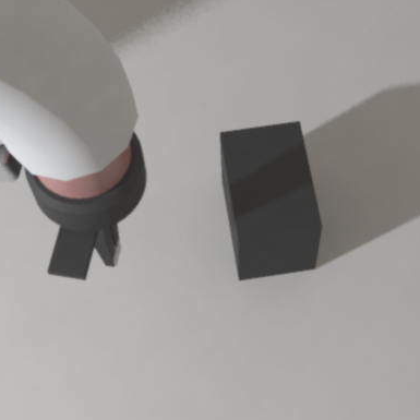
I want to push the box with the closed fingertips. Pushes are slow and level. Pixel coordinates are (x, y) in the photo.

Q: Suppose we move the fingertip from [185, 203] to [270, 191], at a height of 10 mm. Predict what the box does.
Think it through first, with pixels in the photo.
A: In the photo, it goes mostly right.
The center of mass is at [268, 202]. Projected to the push's height, it's at [267, 220].
The push's line passes above the center of mass.
Pushing right, above the center of mass, turns it clockwise.
Answer: It slides, and turns clockwise by about 40° (seen from above).
